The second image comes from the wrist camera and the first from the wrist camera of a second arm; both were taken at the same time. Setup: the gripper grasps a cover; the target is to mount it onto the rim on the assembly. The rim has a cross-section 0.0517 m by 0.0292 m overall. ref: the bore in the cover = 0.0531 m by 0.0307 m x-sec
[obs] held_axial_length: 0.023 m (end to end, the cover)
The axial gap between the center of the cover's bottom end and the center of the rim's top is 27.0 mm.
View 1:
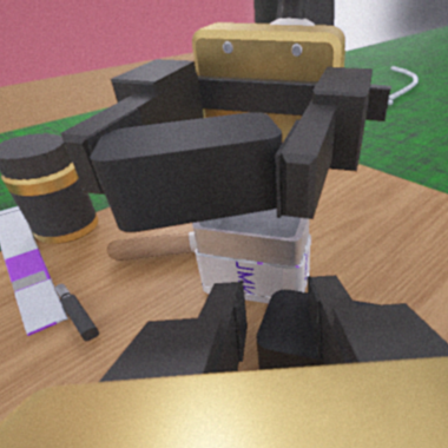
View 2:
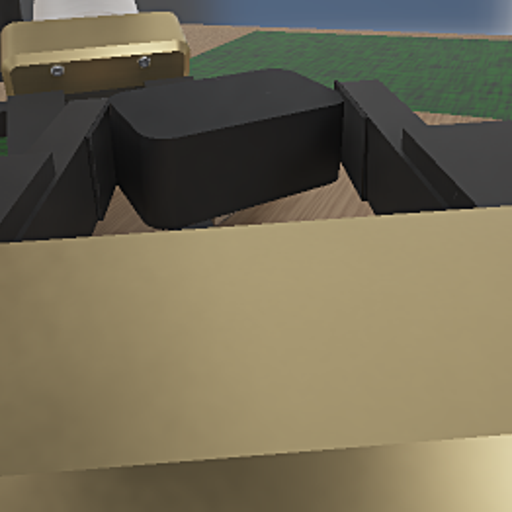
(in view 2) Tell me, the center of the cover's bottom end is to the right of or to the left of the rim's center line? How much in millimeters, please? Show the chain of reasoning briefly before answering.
Leading end at (228, 176), rim at (209, 350)
Gap along the axis ≈ 27.0 mm
Pushed straight on, it lands at (234, 262)
Its miss has a component of 31.0 px to the right
Scale that way ≈ 3.88 px/mm
Offset = 31.0 / 3.88 = 8.0 mm
Answer: right, 8.0 mm
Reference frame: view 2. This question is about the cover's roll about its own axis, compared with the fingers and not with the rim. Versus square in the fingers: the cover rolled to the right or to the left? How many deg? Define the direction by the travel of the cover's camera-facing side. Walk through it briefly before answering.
Across its leading end, its midline runs from (128, 202) to (311, 155)
Square in the fingers, that would run from (124, 177) to (330, 175)
So it's rolled about 27° to the right
Answer: right, 27°
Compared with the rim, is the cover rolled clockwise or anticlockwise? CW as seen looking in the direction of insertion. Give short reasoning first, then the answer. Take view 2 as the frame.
Across its leading end, its midline runs from (128, 202) to (311, 155)
Matched to the rim, that would run from (124, 177) to (330, 175)
So it's rolled about 27° anticlockwise
Answer: anticlockwise
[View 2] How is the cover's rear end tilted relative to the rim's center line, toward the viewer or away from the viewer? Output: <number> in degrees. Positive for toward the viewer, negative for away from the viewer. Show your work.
Leading end at (228, 176)
20 mm back along its center line: (228, 108)
If it were straight, that would be at (223, 107)
The difference has a component of 1.3 px toward the viewer
At about 1.21 px/mm, that's 1.3 / 1.21 = 1.1 mm
Its rear end leans asin(1.1 / 20) = 3° that way, so its leading end points away from the viewer
Answer: 3
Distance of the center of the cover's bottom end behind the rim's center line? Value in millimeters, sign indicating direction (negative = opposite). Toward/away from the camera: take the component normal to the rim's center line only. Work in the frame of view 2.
33.4
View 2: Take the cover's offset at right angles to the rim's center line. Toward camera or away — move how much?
33.4 mm toward the camera.
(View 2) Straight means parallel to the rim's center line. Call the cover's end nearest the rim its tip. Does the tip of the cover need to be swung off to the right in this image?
Yes.
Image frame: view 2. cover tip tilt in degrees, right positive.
-4
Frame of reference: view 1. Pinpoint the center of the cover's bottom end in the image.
(202, 199)
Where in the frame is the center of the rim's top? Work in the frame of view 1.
(252, 217)
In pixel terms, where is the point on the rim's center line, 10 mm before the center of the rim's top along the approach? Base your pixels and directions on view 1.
(251, 198)
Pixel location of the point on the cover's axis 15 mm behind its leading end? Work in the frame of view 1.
(193, 158)
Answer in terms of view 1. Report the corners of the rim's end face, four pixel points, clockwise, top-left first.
(212, 196), (311, 208), (300, 242), (189, 227)
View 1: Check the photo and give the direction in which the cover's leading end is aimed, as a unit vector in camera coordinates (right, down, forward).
[0.06, 0.78, 0.62]
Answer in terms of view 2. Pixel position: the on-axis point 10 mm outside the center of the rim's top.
(206, 314)
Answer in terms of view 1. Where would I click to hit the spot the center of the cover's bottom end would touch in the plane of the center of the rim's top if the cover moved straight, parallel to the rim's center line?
(213, 258)
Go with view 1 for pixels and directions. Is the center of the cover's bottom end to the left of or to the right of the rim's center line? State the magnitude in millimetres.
left, 19.2 mm
